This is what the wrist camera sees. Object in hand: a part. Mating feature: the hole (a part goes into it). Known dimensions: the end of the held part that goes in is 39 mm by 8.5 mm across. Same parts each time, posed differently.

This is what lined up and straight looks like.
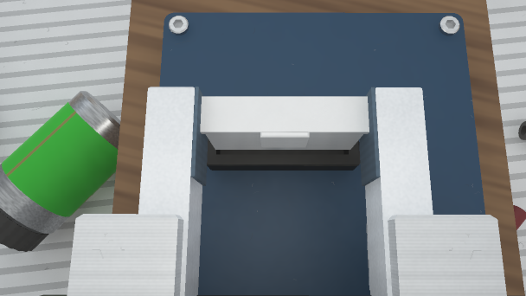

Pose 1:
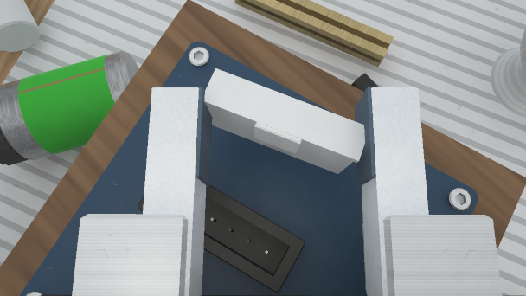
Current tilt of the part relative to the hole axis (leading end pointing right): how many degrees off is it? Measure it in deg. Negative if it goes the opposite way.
-3
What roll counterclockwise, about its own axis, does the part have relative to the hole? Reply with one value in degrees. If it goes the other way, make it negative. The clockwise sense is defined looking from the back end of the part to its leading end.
+9
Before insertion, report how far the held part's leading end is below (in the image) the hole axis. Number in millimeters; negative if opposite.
-25.2

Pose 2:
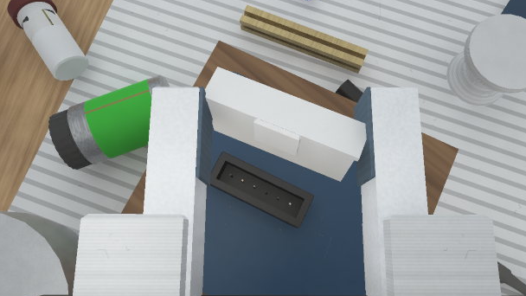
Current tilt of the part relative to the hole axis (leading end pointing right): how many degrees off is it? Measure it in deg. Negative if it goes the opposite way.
-1
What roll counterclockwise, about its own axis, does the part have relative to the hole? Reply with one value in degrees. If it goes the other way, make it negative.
+3
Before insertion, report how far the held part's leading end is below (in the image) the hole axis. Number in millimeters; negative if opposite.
-5.0
